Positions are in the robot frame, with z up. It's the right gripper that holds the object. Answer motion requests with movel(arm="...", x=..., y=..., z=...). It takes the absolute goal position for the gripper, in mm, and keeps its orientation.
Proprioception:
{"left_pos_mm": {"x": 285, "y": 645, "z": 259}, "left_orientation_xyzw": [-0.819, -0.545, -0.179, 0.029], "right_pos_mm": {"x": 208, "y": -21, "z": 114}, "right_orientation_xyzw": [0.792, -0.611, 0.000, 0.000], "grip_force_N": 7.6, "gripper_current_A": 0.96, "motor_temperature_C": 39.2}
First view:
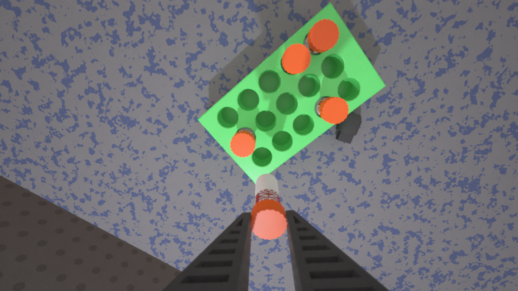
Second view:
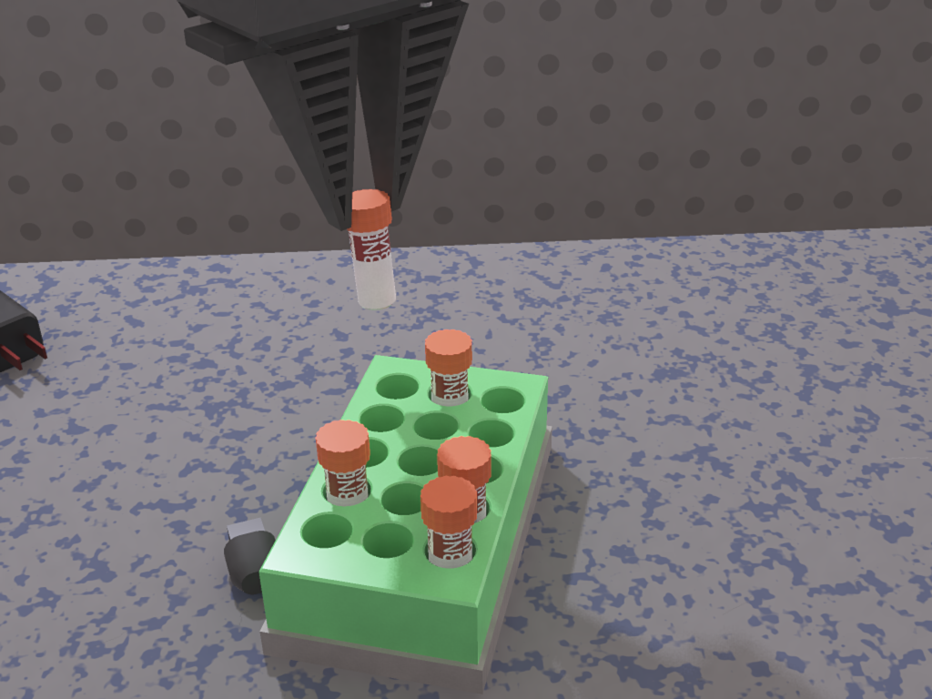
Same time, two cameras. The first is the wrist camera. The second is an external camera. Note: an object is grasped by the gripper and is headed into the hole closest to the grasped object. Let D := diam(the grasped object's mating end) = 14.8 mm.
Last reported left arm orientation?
[-0.819, -0.545, -0.179, 0.029]
